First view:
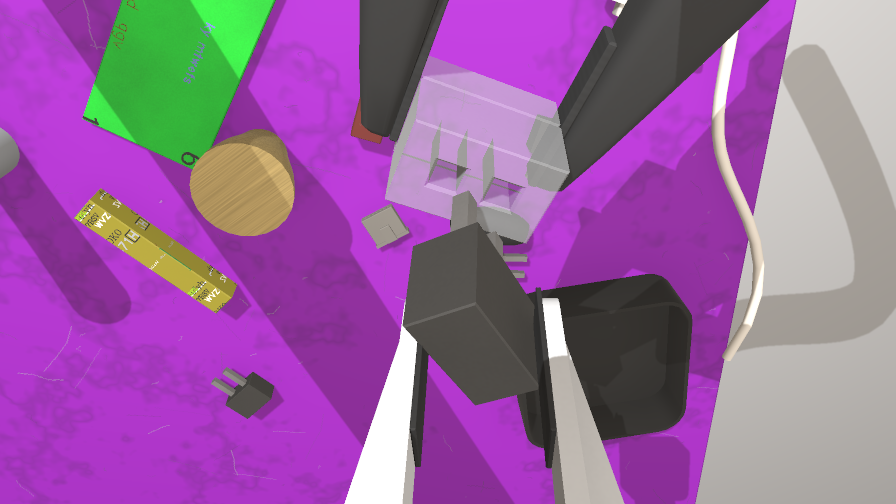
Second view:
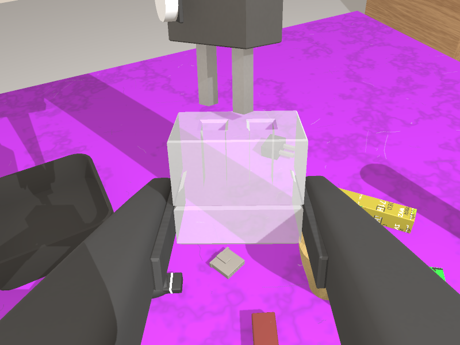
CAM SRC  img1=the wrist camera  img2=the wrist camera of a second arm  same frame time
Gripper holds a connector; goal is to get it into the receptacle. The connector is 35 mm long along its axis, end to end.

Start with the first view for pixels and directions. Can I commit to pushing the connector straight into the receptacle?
No. Swing the connector's rear end 3° towards the camera, pivoting on its tip. Turn it 41° counterclockwise, as seen from its rear end. Move the connector 7 mm towards the camera. Then guide it straight in.

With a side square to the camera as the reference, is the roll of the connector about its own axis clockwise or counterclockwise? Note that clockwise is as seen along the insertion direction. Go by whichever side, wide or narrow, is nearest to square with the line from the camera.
Counterclockwise

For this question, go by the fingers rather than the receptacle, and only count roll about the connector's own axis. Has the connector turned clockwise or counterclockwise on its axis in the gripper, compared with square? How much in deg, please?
Counterclockwise, 26°
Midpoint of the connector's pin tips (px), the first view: (478, 220)
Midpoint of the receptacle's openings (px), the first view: (475, 187)
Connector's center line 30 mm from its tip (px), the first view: (475, 335)
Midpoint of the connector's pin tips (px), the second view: (225, 107)
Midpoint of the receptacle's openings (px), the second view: (237, 124)
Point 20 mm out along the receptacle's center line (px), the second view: (236, 41)
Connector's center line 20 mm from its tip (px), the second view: (223, 25)
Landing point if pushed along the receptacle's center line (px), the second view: (225, 116)
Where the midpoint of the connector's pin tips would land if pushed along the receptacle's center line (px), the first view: (478, 212)

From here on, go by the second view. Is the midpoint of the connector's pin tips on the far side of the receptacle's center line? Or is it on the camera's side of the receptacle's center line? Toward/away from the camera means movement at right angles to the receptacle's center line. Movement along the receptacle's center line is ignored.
Far side

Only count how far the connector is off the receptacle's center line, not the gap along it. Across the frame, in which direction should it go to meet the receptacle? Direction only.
right
